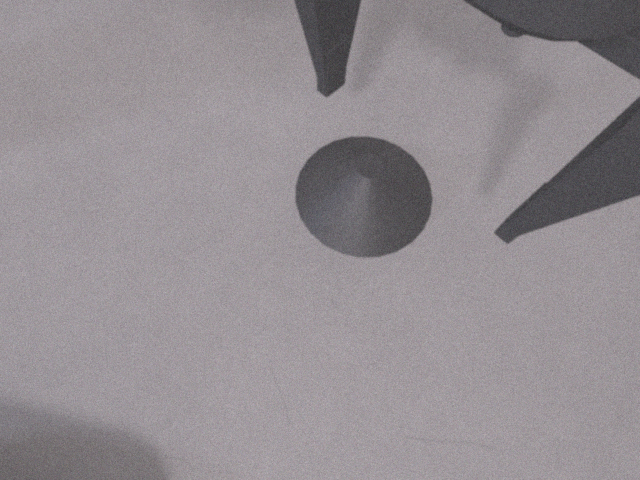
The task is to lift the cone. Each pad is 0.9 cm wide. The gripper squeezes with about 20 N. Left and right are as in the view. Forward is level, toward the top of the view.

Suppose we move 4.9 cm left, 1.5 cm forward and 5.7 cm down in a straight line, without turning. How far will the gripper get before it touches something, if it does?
About 6.5 cm
